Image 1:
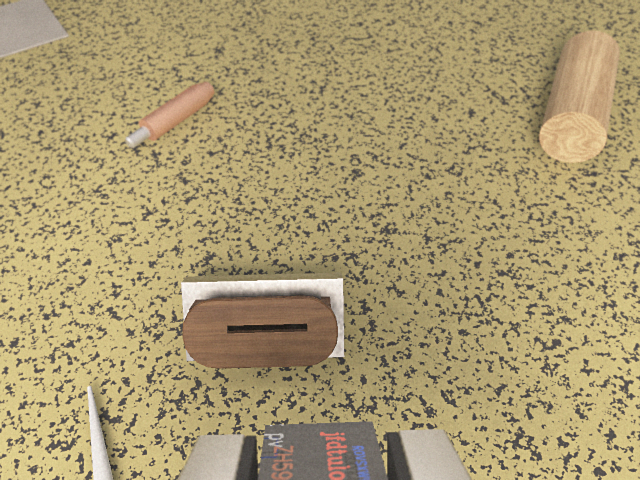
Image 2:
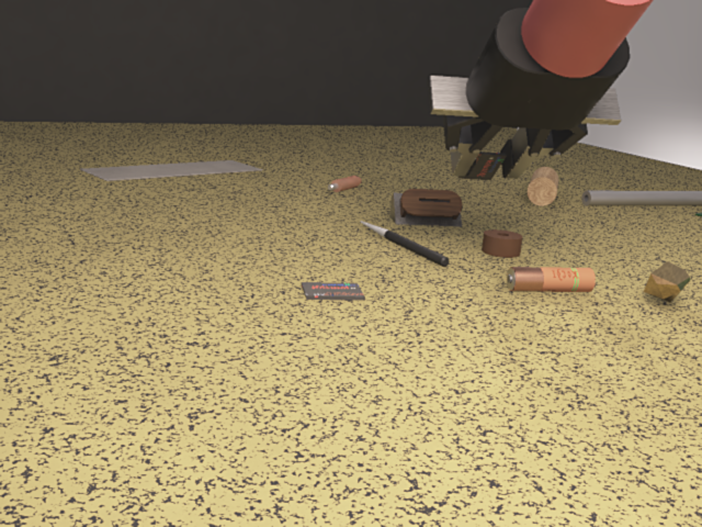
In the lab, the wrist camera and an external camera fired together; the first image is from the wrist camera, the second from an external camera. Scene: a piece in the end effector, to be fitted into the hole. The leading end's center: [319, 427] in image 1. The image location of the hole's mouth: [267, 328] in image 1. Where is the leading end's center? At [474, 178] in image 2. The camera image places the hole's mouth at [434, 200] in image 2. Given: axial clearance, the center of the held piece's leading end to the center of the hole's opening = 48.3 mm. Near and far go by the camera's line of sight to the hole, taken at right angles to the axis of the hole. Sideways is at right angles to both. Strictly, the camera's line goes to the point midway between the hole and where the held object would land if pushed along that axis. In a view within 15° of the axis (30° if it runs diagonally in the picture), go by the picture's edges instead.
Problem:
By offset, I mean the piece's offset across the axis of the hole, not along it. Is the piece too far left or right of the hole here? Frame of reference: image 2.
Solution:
right
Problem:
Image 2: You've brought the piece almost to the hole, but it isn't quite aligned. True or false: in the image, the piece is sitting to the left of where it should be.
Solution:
False
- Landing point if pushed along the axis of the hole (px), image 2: [455, 209]
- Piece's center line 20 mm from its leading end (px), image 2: [483, 163]
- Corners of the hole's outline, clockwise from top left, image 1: [226, 325], [307, 323], [307, 331], [227, 333]
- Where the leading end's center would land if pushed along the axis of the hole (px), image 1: [317, 348]
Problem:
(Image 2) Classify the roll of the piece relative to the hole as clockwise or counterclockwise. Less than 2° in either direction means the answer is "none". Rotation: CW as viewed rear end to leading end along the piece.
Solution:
none
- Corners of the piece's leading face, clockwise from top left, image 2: [457, 176], [490, 177], [490, 180], [458, 178]
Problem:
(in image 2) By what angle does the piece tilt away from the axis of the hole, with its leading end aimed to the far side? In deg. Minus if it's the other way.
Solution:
-2.8
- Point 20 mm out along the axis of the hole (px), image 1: [261, 353]
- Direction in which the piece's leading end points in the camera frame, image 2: [-0.19, 0.43, 0.88]
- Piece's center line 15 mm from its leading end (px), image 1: [321, 461]
